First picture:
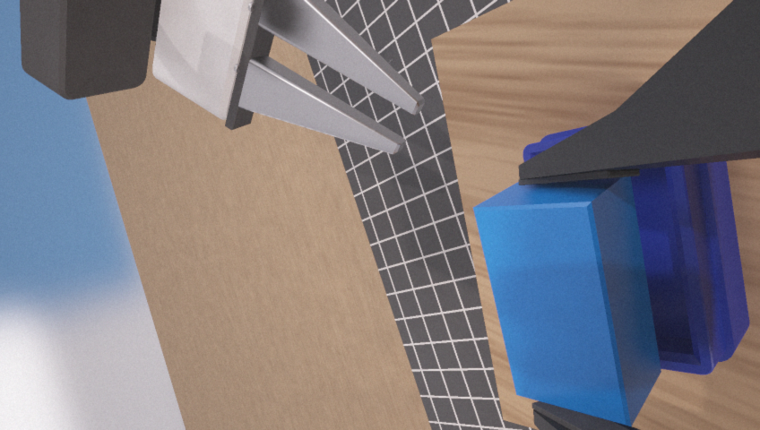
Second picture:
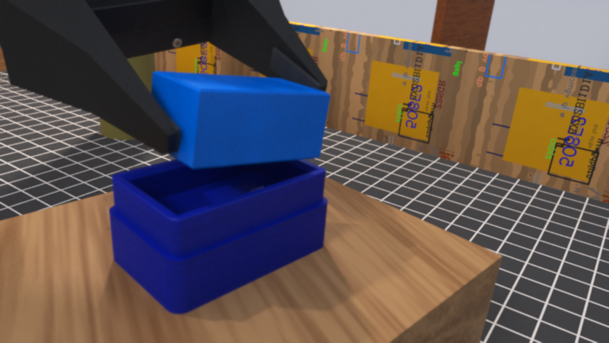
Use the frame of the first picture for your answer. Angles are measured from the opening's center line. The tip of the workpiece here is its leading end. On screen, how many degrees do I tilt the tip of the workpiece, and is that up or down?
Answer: 7°, down

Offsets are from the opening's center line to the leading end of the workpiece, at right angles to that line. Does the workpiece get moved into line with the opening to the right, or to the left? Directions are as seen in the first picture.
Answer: right

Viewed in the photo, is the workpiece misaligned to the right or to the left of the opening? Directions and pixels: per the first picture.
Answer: Left

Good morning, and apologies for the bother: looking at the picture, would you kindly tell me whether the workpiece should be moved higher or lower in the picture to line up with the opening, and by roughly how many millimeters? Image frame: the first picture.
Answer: Higher, by 4.8 mm

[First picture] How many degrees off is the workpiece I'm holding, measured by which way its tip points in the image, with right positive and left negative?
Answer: -3°

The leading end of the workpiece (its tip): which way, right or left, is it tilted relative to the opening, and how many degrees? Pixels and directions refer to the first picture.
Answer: Left, 3°

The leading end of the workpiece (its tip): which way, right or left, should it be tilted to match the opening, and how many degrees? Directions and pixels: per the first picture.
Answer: Right, 3°

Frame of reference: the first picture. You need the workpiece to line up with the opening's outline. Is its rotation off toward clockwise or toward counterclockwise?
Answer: It's off toward clockwise.

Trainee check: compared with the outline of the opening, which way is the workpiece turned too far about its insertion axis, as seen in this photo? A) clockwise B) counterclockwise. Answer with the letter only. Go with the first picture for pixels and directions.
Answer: A

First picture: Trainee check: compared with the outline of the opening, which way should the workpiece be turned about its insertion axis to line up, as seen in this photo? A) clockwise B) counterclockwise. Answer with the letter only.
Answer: B
